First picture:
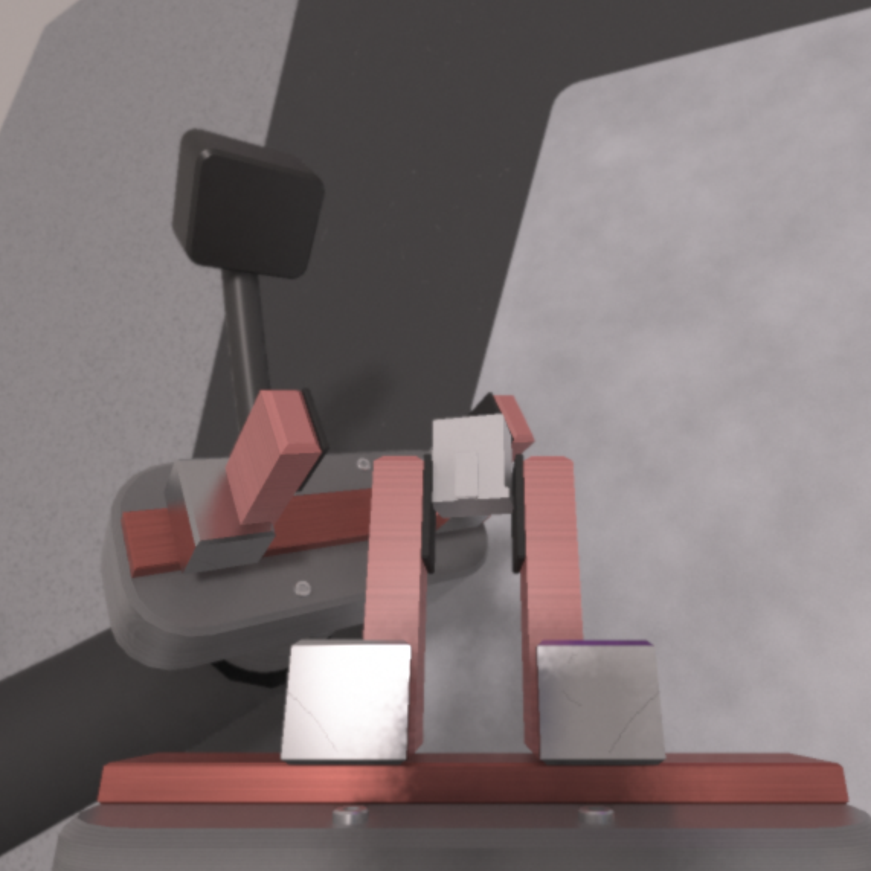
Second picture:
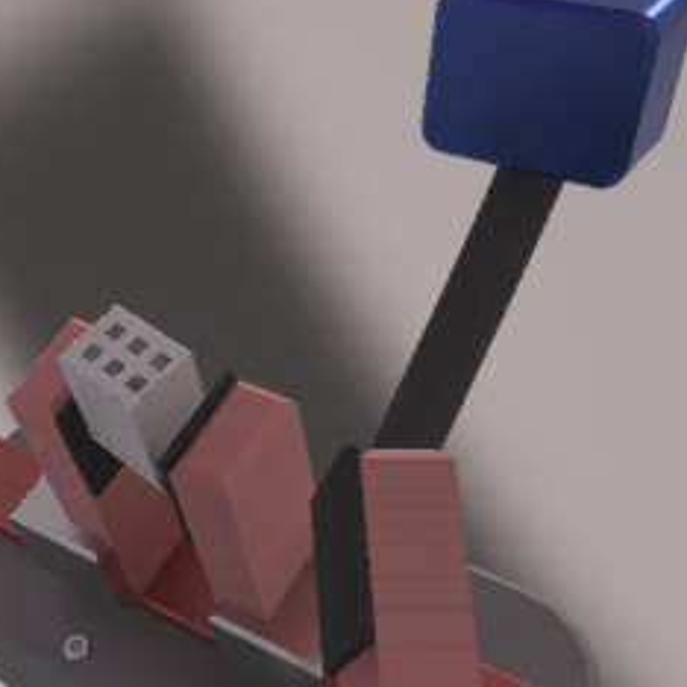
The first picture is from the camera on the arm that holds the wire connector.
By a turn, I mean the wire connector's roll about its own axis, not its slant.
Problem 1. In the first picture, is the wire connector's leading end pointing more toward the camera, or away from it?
Away

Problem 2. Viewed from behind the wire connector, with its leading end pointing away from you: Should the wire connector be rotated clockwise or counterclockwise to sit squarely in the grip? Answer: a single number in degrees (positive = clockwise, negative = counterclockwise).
12

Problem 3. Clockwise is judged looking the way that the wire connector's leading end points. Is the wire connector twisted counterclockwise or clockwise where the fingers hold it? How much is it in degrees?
12° counterclockwise
